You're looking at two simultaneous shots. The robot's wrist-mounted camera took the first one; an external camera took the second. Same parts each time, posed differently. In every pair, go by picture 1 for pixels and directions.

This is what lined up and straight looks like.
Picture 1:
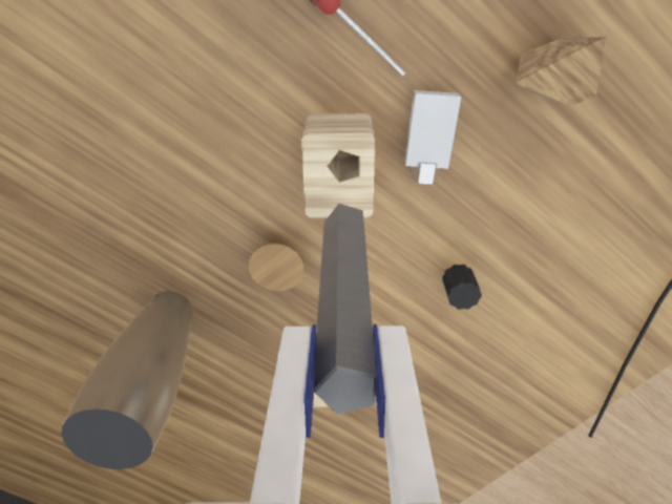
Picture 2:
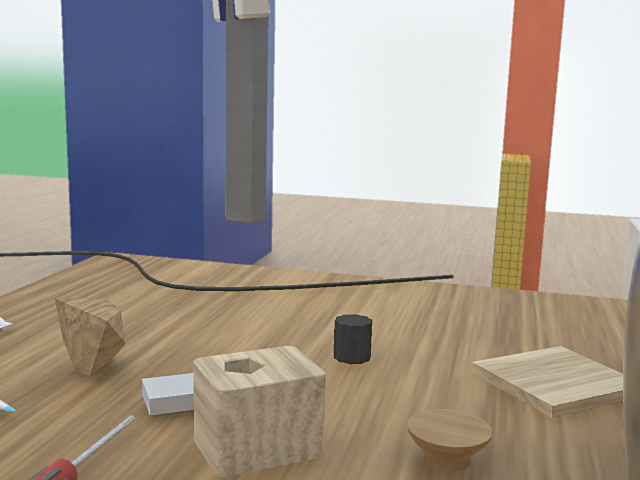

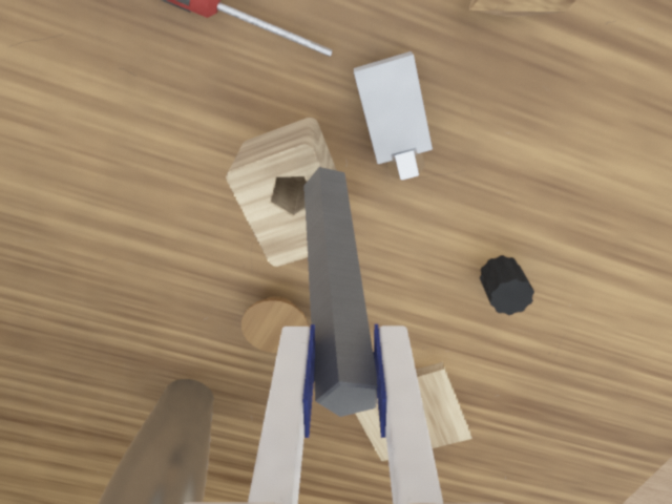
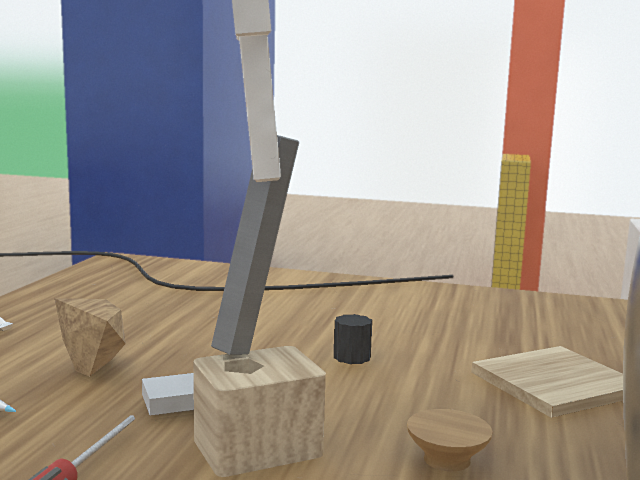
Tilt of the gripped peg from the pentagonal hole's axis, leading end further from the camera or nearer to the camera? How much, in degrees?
Nearer, 12°

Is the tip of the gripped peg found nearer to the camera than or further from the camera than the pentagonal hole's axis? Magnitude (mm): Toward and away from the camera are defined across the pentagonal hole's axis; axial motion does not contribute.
Nearer, 8.3 mm

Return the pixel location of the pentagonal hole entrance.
[291, 194]

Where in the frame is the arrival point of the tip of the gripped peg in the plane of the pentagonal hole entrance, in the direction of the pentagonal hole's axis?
[326, 181]

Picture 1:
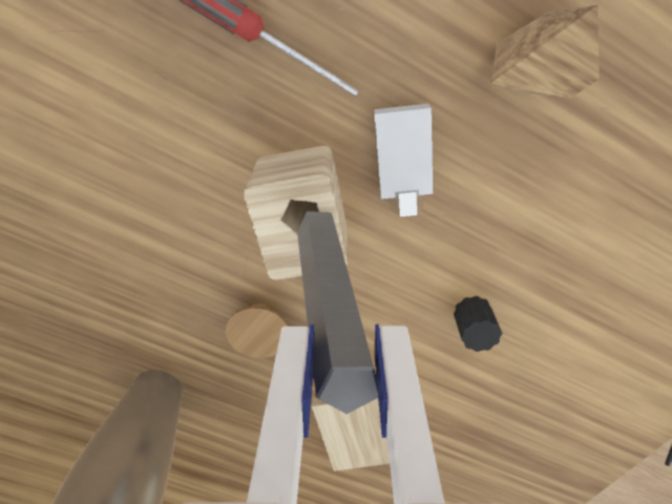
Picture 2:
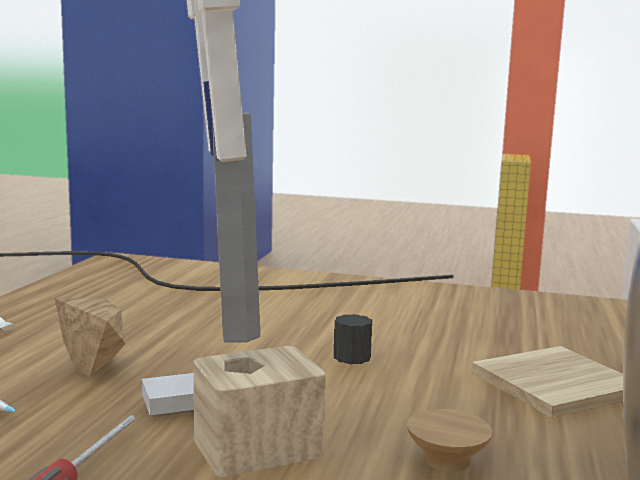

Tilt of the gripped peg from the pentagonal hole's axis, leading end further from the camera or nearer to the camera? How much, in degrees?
Further, 3°

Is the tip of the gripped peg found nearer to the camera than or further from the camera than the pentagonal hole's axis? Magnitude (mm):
Nearer, 1.1 mm

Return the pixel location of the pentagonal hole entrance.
[301, 217]

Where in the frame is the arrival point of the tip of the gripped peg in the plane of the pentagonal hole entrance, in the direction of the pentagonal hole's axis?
[318, 217]

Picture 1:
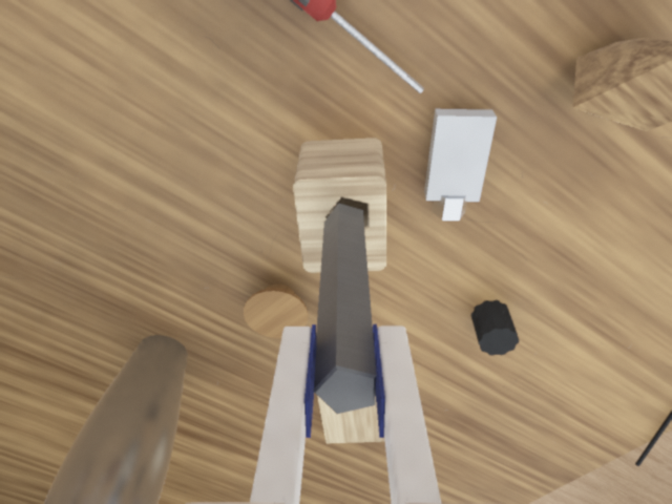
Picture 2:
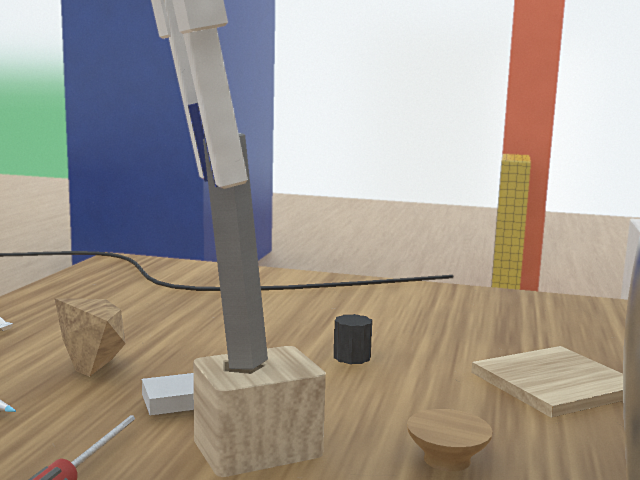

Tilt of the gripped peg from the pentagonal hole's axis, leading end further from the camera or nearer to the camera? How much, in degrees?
Further, 6°

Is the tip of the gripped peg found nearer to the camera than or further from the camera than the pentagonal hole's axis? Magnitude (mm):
Further, 1.5 mm

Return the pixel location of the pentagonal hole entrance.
[349, 216]

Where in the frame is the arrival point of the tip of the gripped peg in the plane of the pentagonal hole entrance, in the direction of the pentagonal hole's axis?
[345, 219]
